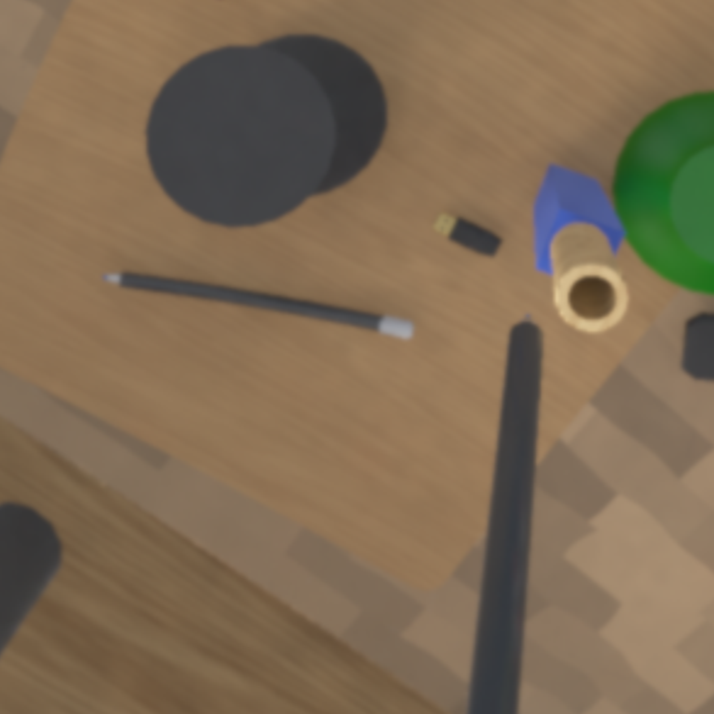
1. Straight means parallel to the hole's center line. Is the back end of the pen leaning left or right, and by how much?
Left, 2°

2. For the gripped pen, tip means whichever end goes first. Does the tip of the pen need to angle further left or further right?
Further left

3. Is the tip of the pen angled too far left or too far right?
Too far right

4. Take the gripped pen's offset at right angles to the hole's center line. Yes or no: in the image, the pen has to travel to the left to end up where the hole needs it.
No

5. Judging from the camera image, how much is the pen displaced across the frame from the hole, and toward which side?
15.1 mm toward the left

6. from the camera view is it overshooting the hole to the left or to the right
to the left

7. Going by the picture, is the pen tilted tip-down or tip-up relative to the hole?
tip-up
